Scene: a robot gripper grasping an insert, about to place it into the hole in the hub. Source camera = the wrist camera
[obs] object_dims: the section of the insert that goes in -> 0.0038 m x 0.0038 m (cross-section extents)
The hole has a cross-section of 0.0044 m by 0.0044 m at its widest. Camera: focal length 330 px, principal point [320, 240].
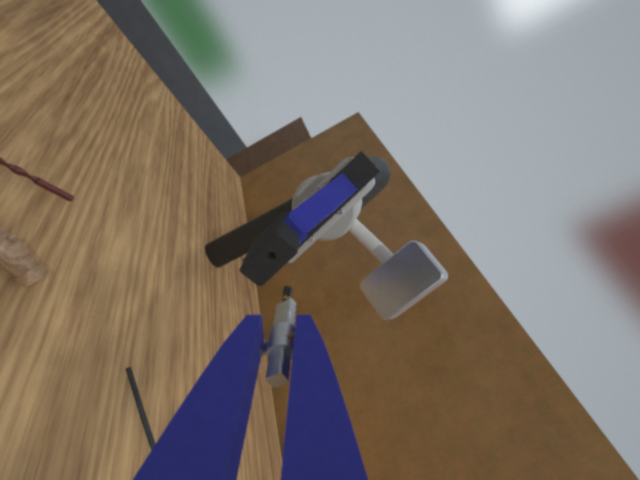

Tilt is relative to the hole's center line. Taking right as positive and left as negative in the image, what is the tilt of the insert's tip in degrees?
-3°

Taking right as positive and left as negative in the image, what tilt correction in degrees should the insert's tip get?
3°

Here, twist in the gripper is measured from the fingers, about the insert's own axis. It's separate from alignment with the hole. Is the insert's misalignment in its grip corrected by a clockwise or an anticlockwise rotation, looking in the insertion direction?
Clockwise

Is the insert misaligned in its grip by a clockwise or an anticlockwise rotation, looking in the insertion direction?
Anticlockwise

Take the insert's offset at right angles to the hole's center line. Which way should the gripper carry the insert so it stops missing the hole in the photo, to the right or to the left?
It should carry it to the left.

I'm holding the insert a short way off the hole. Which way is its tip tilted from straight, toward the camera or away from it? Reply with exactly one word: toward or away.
toward

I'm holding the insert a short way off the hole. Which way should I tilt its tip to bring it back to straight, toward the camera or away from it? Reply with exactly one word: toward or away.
away
